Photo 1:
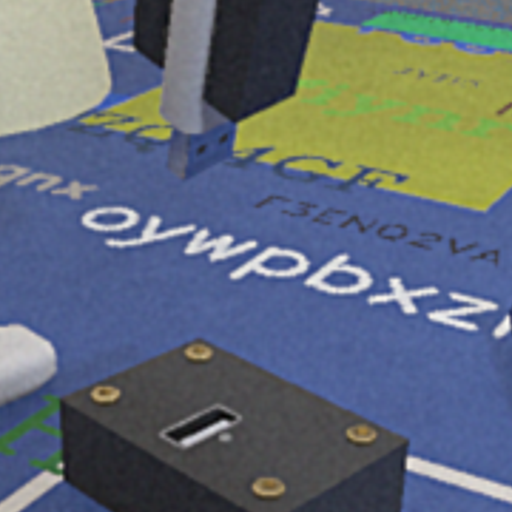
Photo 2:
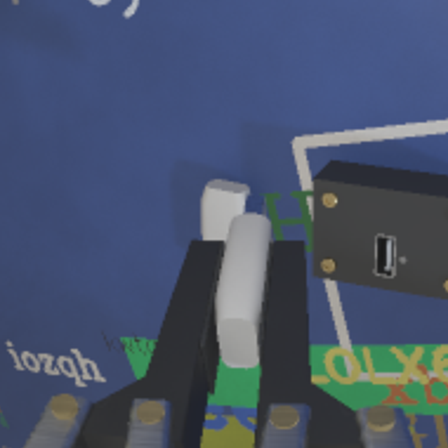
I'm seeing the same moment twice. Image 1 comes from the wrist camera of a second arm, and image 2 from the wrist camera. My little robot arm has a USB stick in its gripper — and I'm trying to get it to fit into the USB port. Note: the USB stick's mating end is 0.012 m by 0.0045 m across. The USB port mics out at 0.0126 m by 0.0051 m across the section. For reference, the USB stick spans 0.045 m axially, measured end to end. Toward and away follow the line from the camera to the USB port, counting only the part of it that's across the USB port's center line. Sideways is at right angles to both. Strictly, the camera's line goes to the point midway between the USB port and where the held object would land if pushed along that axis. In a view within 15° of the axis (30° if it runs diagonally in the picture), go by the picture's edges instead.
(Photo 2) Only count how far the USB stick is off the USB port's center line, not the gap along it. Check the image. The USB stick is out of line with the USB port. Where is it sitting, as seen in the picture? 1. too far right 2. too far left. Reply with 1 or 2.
2

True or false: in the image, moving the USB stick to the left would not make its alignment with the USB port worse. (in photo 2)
False

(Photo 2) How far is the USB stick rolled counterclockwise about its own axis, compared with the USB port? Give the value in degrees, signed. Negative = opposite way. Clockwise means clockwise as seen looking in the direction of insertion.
0

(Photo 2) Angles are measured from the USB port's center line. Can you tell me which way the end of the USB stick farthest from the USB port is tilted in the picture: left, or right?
Right

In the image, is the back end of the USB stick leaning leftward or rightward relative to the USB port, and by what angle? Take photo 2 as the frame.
Rightward, 21°

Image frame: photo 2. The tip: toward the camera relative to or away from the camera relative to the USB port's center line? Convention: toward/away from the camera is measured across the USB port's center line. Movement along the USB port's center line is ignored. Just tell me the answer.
Toward

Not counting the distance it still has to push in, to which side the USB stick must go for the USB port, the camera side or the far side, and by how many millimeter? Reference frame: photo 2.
To the far side, 6.7 mm.
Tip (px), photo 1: [199, 162]
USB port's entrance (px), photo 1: [201, 426]
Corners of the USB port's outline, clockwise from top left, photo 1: [161, 434], [218, 406], [240, 418], [183, 446]
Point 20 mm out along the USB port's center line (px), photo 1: [203, 315]
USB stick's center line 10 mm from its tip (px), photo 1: [206, 117]
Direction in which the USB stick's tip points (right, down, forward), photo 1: [-0.10, 0.72, 0.69]
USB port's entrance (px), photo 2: [385, 256]
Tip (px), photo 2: [257, 214]
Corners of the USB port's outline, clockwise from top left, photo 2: [377, 235], [394, 238], [392, 276], [375, 273]
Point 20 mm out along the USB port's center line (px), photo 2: [366, 290]
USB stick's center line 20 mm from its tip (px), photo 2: [249, 264]
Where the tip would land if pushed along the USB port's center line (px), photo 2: [303, 169]
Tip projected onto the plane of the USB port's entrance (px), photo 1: [198, 327]
